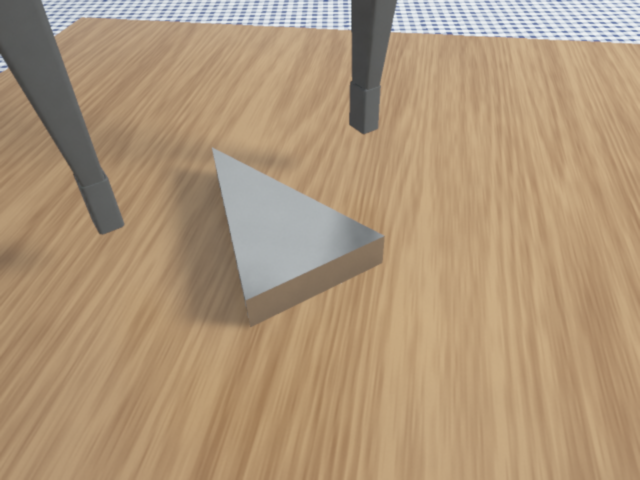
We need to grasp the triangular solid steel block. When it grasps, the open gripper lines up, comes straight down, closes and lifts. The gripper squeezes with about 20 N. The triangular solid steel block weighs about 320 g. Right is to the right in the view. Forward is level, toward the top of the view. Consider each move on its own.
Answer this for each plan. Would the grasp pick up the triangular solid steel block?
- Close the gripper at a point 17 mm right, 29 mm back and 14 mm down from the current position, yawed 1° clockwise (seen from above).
Yes.
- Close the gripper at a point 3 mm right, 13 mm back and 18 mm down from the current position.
Yes.
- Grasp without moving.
No.
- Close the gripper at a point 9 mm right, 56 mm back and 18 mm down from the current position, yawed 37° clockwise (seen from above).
No.
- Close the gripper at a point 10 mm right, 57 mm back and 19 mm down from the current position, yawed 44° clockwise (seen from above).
No.
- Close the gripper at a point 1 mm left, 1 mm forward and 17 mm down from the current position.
Yes.
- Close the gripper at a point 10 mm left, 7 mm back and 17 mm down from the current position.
Yes.
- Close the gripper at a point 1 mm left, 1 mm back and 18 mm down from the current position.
Yes.
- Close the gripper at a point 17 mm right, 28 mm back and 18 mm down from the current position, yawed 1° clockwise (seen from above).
Yes.
